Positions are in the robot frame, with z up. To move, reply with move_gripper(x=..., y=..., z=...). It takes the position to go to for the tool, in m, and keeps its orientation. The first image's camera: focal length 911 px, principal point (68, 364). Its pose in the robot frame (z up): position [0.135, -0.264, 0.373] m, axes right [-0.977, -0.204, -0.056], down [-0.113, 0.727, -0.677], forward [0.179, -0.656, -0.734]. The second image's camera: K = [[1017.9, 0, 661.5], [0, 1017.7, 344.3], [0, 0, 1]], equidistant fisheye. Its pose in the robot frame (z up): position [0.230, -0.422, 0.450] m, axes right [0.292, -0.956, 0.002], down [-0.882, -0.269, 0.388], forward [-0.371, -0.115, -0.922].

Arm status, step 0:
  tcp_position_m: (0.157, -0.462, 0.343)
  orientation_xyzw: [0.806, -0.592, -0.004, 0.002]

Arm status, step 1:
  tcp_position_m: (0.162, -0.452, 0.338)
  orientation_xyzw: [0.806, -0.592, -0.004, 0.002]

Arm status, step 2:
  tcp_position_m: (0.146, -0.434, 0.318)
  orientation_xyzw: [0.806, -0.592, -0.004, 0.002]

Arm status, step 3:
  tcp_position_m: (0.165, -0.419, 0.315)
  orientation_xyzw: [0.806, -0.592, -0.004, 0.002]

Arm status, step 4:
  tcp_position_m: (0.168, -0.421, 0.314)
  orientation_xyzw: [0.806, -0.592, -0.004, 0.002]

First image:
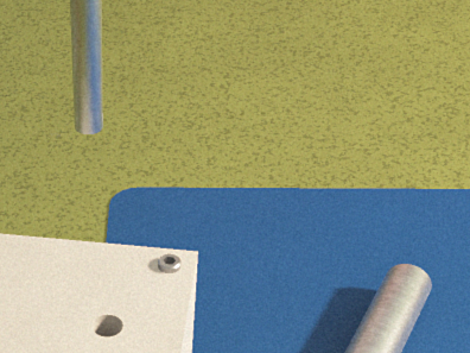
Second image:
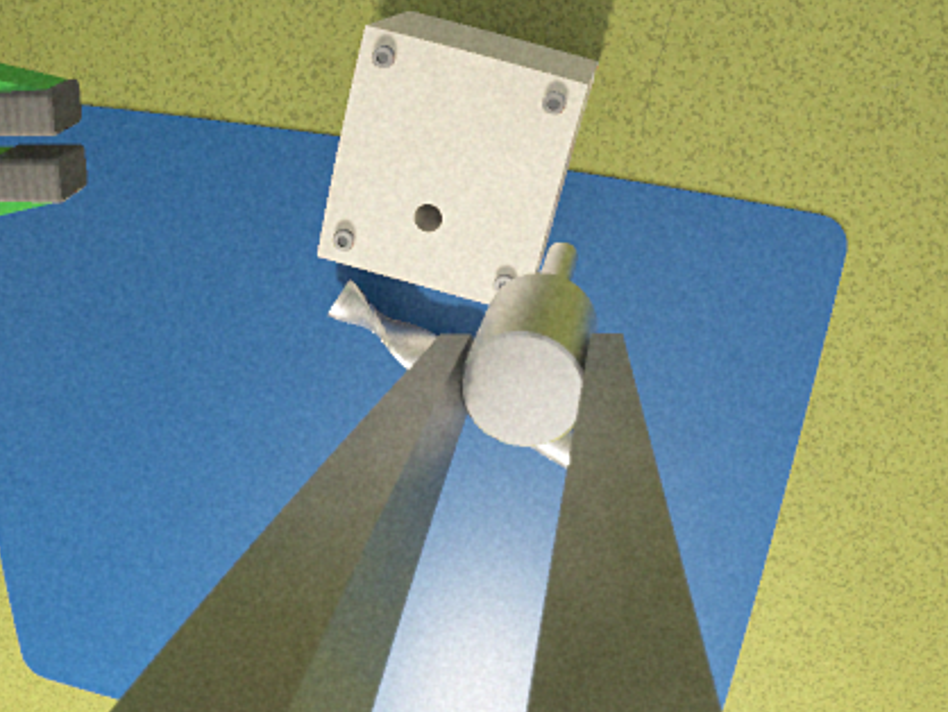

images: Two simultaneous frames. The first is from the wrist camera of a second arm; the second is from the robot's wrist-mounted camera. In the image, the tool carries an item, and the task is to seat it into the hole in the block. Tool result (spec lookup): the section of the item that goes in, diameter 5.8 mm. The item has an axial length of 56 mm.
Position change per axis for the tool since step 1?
(0.006, 0.031, -0.024)
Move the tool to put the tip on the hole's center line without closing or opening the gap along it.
move_gripper(x=0.159, y=-0.391, z=0.314)
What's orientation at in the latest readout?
[0.806, -0.592, -0.004, 0.002]
